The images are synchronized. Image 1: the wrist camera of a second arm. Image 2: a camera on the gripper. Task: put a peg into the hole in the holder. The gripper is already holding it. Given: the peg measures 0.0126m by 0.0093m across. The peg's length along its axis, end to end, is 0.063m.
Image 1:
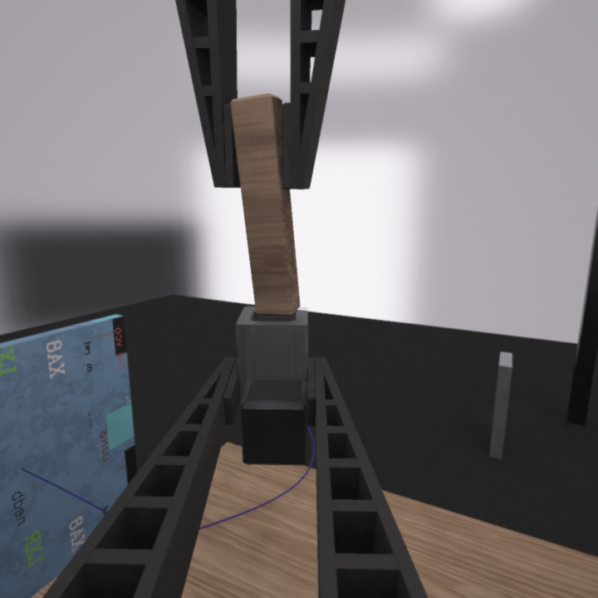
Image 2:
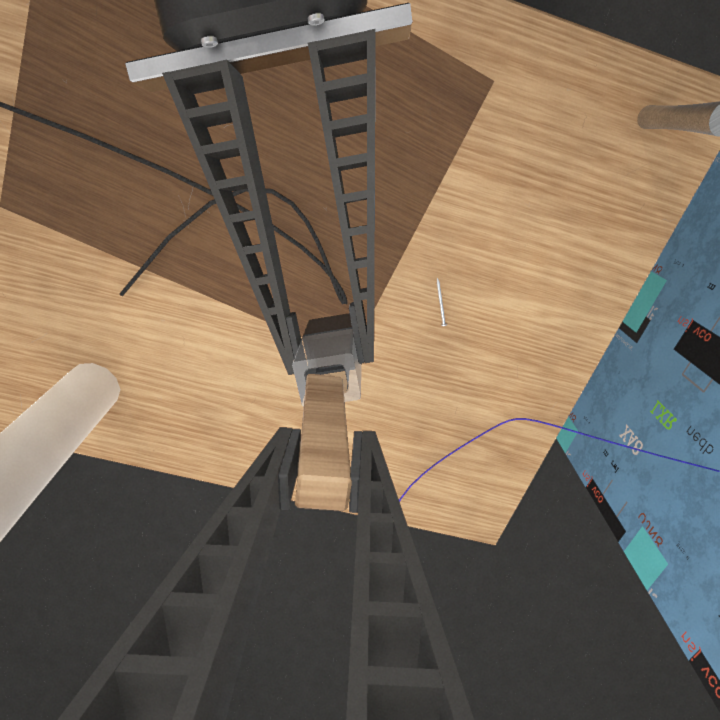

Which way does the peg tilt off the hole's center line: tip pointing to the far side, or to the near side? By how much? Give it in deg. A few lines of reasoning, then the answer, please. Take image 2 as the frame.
Tip at [323, 386]
50 mm back along its center line: [323, 465]
If it were straight, that would be at [307, 469]
The difference has a component of 5.8 px to the near side
At about 3.27 px/mm, that's 5.8 / 3.27 = 1.8 mm
Its tail end leans asin(1.8 / 50) = 2° that way, so its tip points to the far side
=> far side, 2 degrees

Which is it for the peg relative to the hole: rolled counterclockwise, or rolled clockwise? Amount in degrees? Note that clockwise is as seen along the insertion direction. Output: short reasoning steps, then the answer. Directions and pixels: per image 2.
Across its tip, its midline runs from [308, 384] to [339, 387]
Matched to the hole, that would run from [308, 389] to [339, 383]
So it's rolled about 18° clockwise
=> clockwise, 18 degrees

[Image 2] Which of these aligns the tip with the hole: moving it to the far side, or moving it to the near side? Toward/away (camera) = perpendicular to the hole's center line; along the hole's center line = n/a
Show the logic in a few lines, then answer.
Image 2: tip at [323, 386], hole at [326, 381]
Image 1: tip at [278, 311], hole at [273, 315]
Let g be the gap along the axis, d the offset away from image 2's camera, and s the offset to the right in image 2
s ≈ -0.7 mm
In image 2 it looks 2.0 mm out along the axis: 0.42 g + 0.91 d = 2.0
In image 1 it looks 1.1 mm out along the axis: 0.95 g + 0.29 d + 0.14 s = 1.1
Solving: g = 0.7 mm, d = 1.9 mm
=> near side

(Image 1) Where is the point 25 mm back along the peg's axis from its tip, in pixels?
[270, 233]

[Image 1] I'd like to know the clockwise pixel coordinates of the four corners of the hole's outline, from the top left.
[254, 310], [296, 310], [295, 320], [249, 320]

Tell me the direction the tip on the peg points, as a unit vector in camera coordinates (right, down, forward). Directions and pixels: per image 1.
[0.09, 0.95, 0.28]

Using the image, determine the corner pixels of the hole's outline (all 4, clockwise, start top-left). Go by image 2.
[304, 370], [343, 364], [349, 391], [310, 397]

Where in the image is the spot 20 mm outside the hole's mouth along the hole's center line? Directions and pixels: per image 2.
[321, 407]

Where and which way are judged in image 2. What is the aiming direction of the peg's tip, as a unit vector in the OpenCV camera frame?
[-0.07, -0.36, 0.93]

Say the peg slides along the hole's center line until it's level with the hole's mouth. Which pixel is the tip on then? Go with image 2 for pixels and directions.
[323, 385]

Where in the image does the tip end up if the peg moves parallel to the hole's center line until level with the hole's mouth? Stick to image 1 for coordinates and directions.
[278, 313]

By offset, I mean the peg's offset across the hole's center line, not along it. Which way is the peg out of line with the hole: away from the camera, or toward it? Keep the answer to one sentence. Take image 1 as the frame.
It is out of line away from the camera.

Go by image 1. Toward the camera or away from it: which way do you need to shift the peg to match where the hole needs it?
Toward
